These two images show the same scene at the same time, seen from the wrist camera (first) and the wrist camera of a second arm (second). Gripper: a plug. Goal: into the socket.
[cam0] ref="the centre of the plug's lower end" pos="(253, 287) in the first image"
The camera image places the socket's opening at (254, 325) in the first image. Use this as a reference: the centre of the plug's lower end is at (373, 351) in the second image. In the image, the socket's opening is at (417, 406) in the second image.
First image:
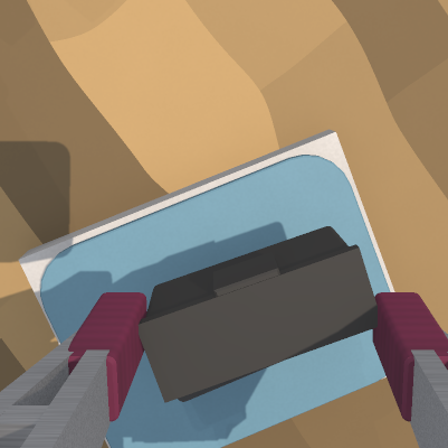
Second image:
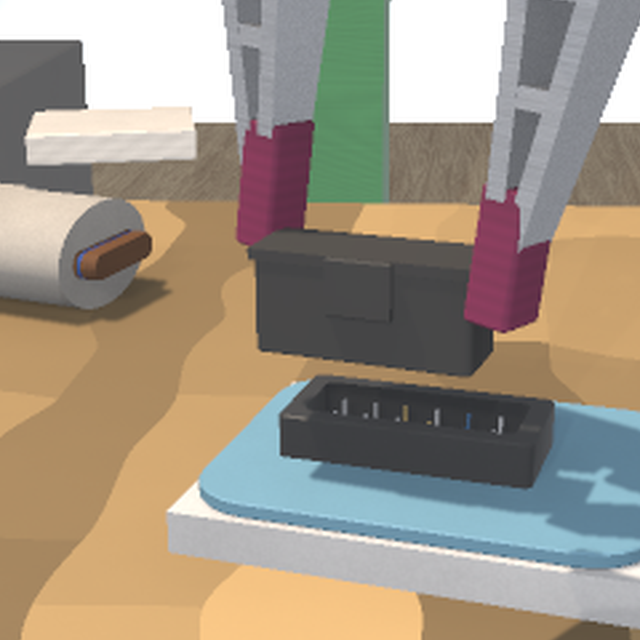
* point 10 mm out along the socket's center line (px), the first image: (258, 344)
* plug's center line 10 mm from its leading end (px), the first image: (257, 306)
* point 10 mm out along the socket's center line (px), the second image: (418, 356)
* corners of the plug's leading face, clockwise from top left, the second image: (254, 351), (286, 325), (494, 351), (471, 379)
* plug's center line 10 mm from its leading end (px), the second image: (374, 296)
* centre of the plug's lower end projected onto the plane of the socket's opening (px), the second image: (373, 433)
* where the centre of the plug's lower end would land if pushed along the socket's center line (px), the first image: (247, 263)

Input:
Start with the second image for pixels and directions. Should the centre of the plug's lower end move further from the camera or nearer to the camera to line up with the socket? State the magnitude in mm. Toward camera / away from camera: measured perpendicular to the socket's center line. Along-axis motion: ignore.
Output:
13.1 mm further

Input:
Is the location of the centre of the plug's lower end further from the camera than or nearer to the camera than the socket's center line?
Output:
nearer

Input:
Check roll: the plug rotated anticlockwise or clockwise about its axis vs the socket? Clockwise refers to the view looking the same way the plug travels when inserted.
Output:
clockwise

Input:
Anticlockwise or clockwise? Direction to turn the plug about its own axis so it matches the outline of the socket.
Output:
anticlockwise

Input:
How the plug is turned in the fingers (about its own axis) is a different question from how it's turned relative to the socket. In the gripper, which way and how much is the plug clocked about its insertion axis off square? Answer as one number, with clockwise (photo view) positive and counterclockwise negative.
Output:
-18°

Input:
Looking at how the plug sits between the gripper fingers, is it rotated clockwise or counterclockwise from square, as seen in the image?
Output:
Counterclockwise

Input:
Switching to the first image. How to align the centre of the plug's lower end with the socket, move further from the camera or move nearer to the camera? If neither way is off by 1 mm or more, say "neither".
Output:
further

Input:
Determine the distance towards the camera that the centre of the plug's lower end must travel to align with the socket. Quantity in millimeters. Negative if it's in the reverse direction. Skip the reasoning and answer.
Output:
-15.3
